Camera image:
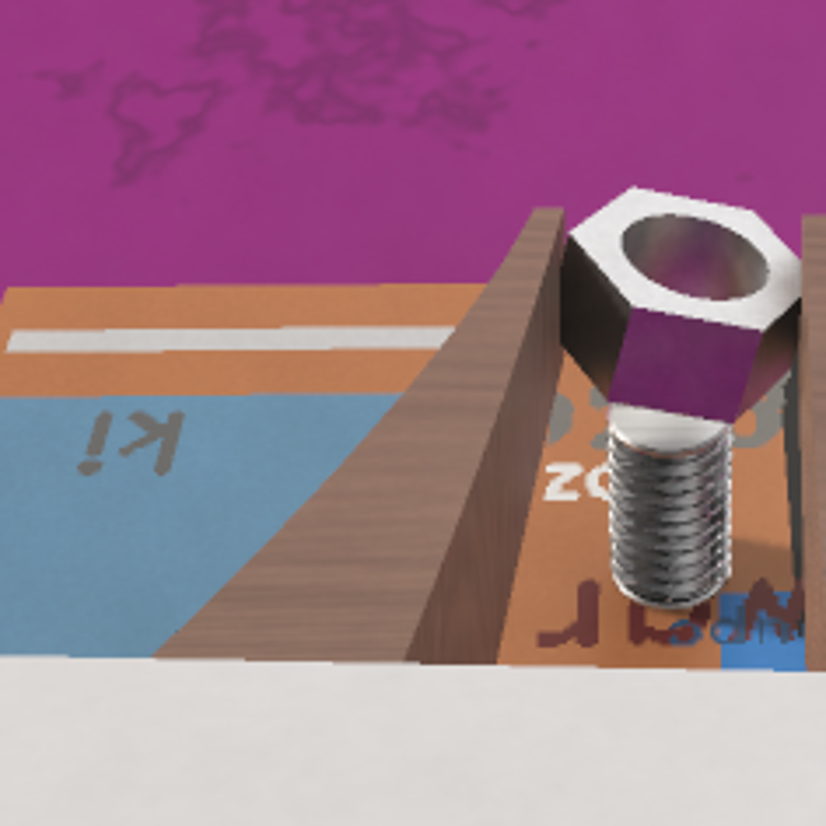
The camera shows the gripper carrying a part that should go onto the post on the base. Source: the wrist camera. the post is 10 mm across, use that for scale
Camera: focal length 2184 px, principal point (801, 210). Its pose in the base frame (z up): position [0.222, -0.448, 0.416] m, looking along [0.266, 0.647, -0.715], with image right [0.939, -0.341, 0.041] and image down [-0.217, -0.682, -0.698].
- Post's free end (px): (669, 409)
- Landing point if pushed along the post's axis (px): (668, 435)

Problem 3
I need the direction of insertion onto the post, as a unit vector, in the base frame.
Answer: [-0.05, -0.15, -0.99]
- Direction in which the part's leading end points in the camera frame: [-0.26, 0.83, 0.49]
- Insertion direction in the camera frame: [-0.03, 0.80, 0.59]

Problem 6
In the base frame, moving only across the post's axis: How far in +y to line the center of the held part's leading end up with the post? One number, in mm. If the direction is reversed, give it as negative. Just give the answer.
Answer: +2.7
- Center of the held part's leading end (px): (668, 351)
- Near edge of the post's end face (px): (669, 452)
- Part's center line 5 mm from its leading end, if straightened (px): (667, 298)

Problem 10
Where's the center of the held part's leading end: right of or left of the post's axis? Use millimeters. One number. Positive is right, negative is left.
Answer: -0.1
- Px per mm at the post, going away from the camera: 8.6

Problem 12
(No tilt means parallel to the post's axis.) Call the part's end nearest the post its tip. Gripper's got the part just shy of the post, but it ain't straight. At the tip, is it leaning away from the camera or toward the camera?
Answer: Toward

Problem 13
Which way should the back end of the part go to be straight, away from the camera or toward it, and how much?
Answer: Toward the camera, 5 degrees.

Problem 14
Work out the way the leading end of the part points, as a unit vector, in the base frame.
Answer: [-0.30, -0.17, -0.94]
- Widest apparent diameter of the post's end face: 124 px
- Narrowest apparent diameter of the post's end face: 82 px

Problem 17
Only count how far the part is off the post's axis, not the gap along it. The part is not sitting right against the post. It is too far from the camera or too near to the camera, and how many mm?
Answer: Too near to the camera, by 2.9 mm.

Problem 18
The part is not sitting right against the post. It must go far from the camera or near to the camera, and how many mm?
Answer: Far from the camera, by 2.9 mm.
